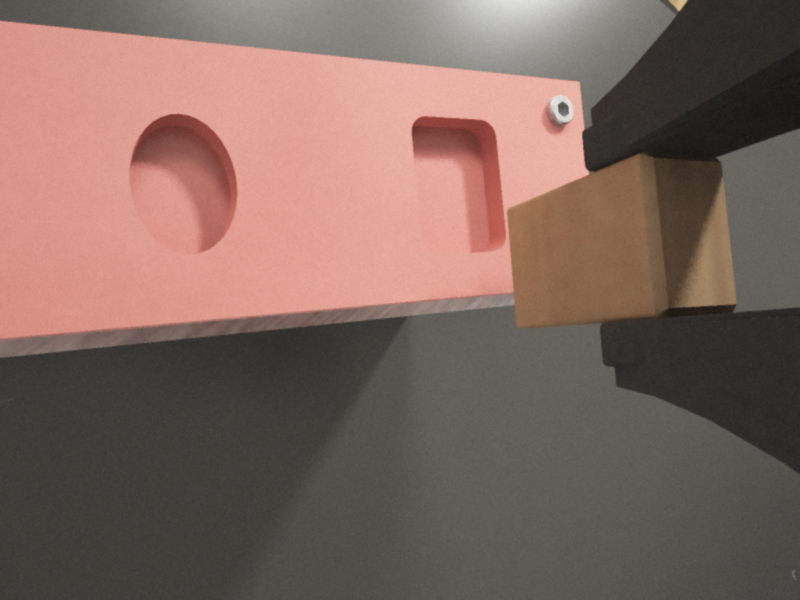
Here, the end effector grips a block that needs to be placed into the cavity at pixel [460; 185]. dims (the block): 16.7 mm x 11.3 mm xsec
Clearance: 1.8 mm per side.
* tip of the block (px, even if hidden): (541, 267)
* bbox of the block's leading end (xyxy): [508, 214, 574, 322]
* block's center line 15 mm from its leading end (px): (618, 250)
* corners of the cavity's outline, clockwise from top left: (409, 115), (494, 120), (507, 250), (423, 255)
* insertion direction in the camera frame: [-0.44, 0.06, 0.90]
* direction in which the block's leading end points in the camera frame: [-0.39, 0.09, 0.92]
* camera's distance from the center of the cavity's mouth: 9.3 cm
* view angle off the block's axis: 37°
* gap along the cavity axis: 0.0092 m
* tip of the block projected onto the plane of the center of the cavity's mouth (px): (503, 274)
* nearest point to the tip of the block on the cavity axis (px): (496, 170)
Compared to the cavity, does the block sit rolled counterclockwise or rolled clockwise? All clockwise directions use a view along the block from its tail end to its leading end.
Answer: clockwise
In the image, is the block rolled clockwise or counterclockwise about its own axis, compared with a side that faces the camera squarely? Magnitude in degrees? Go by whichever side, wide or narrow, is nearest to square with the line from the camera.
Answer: 10° clockwise
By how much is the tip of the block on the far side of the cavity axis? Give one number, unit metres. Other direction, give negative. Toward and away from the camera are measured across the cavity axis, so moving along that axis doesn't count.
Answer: 0.0032
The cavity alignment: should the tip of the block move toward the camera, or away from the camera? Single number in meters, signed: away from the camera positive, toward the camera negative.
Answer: -0.0032
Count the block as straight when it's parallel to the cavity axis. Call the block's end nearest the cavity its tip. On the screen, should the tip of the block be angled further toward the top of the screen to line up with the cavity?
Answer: Yes
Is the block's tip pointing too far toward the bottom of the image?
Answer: Yes
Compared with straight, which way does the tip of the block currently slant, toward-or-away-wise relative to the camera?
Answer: Away from the camera
